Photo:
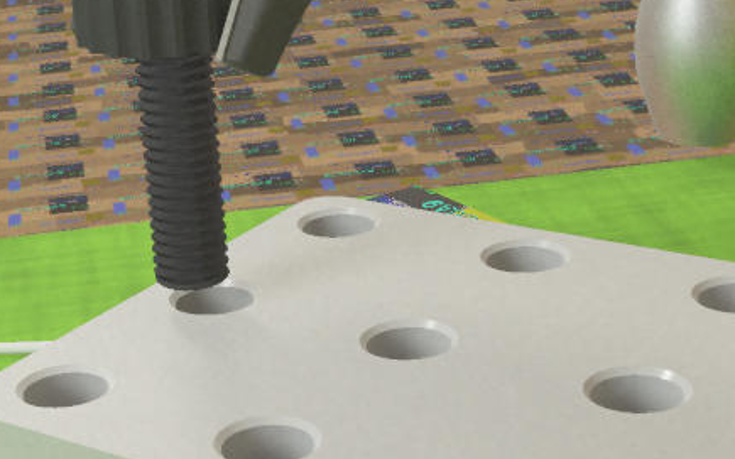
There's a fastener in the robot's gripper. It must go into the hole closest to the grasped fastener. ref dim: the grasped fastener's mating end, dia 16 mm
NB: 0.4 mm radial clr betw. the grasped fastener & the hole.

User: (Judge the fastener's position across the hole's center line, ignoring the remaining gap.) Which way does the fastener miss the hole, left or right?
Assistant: left
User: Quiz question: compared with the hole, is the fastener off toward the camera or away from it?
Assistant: Toward it
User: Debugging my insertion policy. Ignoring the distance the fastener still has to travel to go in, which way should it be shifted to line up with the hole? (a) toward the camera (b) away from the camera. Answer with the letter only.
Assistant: b
